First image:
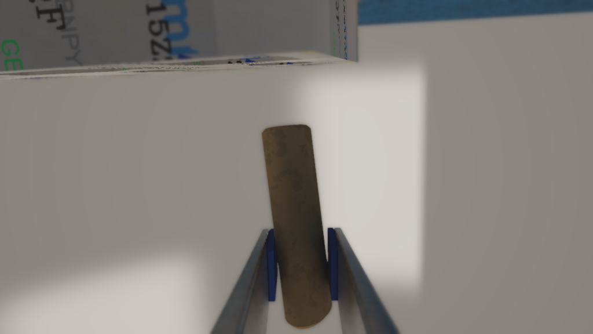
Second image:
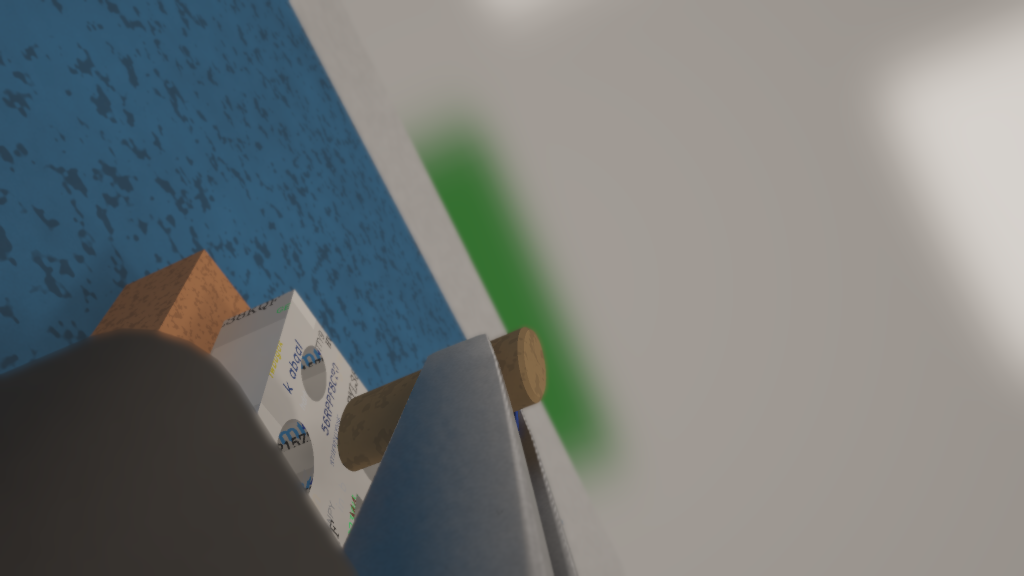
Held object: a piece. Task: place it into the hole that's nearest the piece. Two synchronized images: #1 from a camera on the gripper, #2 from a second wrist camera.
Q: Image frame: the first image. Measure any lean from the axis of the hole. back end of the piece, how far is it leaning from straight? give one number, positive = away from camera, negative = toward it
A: -10°
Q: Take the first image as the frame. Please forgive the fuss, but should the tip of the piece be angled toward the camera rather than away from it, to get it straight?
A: Yes
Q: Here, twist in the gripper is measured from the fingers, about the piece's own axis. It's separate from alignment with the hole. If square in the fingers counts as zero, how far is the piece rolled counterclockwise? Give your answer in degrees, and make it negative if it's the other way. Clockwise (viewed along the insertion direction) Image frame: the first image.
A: 11
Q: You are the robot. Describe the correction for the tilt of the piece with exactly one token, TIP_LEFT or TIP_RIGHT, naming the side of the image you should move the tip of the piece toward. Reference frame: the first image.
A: TIP_RIGHT
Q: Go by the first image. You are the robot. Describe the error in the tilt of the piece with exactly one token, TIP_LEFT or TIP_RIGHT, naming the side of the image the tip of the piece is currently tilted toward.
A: TIP_LEFT
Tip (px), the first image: (286, 127)
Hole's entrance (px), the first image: (281, 63)
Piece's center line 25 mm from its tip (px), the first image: (296, 207)
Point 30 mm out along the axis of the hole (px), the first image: (287, 163)
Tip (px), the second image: (353, 433)
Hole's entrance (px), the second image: (295, 459)
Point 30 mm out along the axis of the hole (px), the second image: (389, 421)
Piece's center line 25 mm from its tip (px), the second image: (427, 404)
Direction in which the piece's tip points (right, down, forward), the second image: [-0.87, 0.38, 0.31]
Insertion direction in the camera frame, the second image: [-0.91, 0.39, 0.13]
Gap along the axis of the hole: 18.8 mm
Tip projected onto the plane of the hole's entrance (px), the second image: (295, 457)
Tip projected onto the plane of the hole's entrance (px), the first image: (282, 63)
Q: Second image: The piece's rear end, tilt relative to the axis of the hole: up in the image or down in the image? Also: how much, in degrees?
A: 1° down
